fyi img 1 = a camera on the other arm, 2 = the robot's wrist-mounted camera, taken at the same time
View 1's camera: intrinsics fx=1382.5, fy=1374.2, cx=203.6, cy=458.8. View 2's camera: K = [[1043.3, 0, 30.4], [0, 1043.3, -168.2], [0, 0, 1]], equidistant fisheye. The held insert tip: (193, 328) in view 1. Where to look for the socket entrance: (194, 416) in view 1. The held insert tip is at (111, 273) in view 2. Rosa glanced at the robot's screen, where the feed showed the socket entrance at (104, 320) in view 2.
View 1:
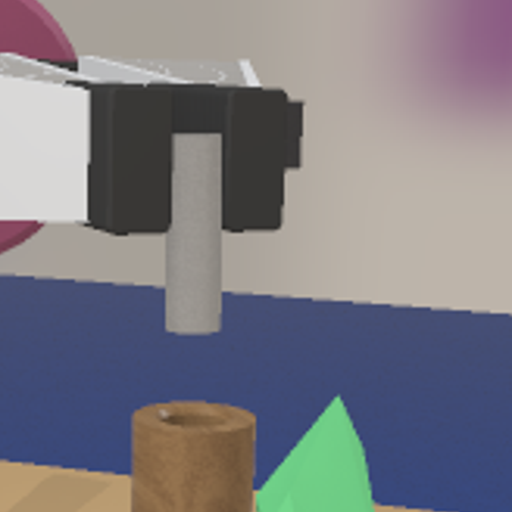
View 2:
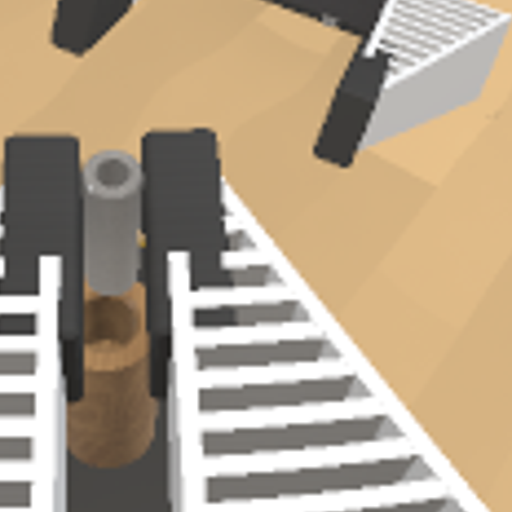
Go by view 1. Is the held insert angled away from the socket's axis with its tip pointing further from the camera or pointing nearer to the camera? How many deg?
0°
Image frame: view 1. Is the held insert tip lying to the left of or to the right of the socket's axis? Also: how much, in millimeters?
0.6 mm left
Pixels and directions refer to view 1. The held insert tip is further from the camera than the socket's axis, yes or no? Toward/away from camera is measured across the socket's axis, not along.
no
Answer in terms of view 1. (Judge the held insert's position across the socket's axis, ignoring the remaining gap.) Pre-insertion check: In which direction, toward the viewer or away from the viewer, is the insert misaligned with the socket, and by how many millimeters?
Toward the viewer, 1.6 mm
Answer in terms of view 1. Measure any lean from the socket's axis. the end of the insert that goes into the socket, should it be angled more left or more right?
left
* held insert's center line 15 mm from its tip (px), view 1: (193, 221)
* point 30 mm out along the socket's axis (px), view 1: (201, 206)
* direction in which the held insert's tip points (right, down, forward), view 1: [0.00, 0.96, 0.27]
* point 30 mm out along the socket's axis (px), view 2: (100, 219)
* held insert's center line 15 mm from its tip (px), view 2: (112, 220)
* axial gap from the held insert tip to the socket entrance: 13.1 mm
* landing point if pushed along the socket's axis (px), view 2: (112, 314)
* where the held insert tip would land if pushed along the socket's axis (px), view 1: (190, 419)
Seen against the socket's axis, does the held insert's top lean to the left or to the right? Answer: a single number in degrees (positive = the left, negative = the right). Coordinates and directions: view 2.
-1
